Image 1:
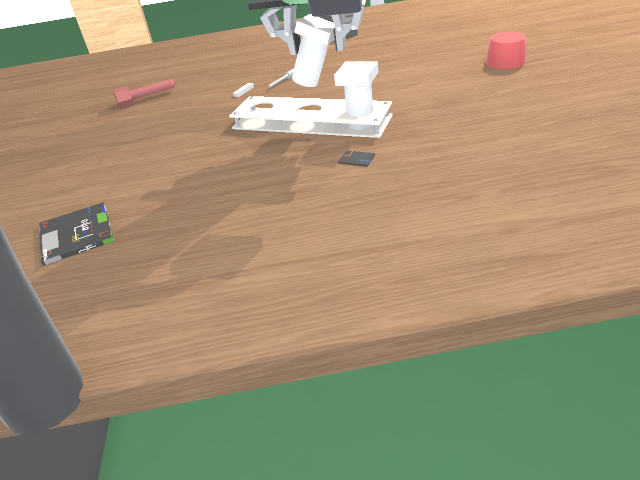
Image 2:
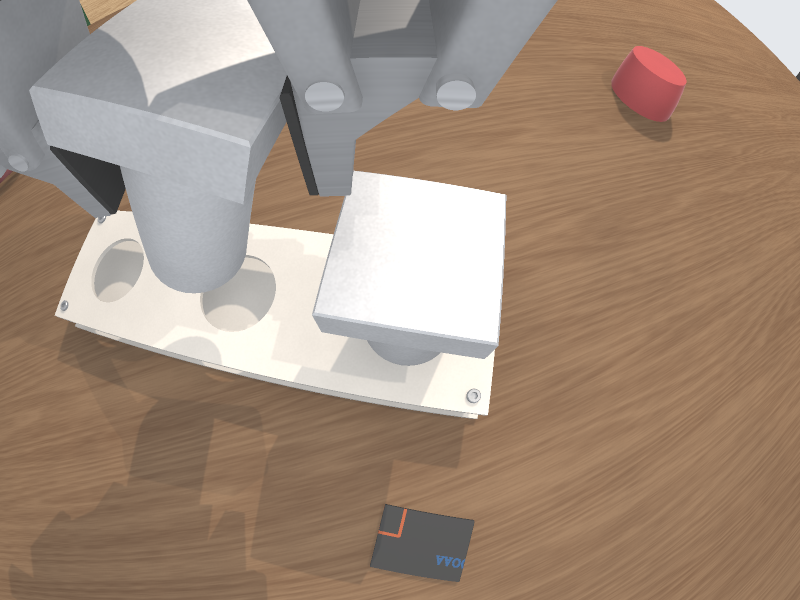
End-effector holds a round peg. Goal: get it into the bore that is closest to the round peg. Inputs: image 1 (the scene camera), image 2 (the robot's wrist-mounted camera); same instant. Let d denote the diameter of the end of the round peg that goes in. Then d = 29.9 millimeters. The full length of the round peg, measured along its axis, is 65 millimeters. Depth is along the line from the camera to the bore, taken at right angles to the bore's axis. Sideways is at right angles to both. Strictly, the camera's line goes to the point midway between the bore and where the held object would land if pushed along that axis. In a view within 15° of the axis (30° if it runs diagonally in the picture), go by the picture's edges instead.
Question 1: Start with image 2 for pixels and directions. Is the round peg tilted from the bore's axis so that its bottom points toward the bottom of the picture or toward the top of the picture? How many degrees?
Down, 16°
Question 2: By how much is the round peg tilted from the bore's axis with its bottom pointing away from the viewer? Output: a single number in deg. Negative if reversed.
+15
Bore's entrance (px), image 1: (308, 108)
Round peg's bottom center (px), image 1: (304, 80)
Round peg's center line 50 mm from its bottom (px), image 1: (315, 37)
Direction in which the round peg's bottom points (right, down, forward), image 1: [-0.26, 0.75, 0.62]
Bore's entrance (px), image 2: (236, 291)
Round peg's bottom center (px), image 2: (196, 245)
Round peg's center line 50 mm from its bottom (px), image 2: (189, 108)
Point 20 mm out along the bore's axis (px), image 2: (215, 267)
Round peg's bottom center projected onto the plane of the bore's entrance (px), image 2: (236, 291)
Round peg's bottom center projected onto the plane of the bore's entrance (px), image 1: (308, 108)
